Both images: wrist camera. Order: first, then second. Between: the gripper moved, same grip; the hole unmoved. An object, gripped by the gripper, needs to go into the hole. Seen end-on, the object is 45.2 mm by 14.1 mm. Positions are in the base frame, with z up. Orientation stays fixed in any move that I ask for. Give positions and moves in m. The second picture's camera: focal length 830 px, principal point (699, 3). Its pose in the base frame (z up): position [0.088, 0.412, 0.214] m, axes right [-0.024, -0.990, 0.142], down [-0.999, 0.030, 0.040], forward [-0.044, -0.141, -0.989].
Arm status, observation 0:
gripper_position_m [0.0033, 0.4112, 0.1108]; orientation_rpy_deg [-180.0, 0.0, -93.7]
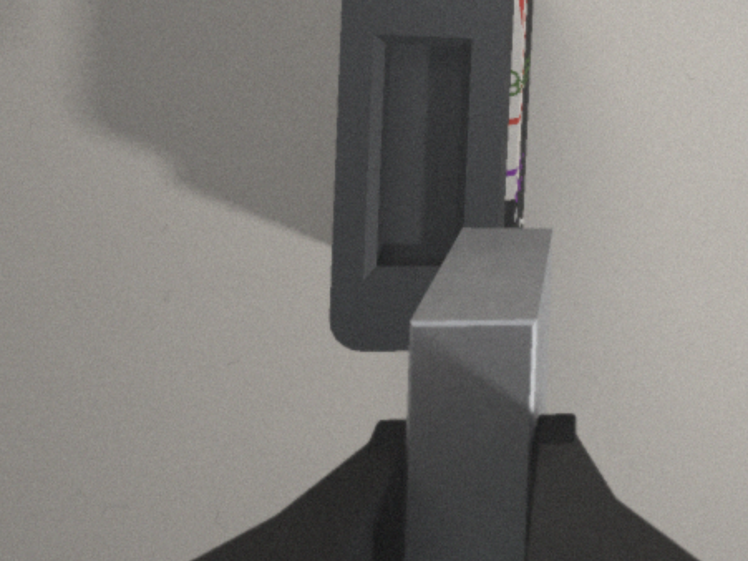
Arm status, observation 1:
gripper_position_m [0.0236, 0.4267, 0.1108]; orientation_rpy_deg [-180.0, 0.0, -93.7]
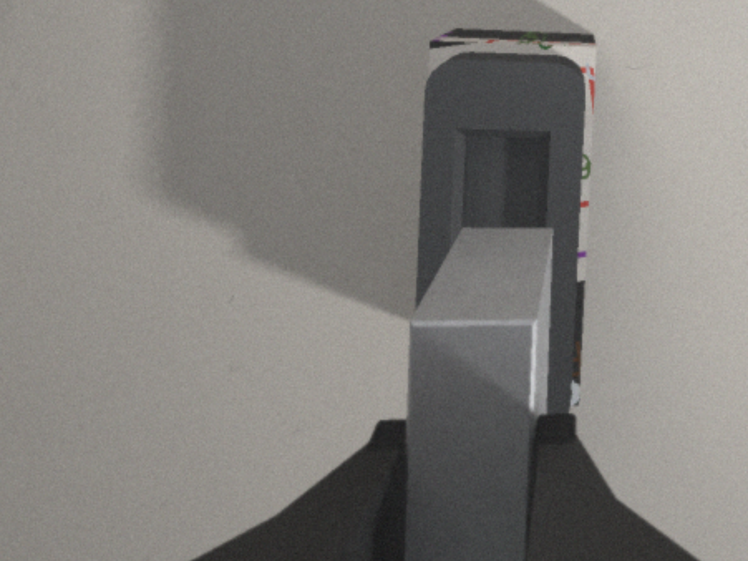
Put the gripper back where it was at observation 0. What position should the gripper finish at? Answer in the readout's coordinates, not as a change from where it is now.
[0.0033, 0.4112, 0.1108]

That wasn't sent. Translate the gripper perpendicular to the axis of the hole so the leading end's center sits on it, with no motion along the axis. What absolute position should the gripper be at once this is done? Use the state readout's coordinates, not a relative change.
[0.0284, 0.4316, 0.1108]
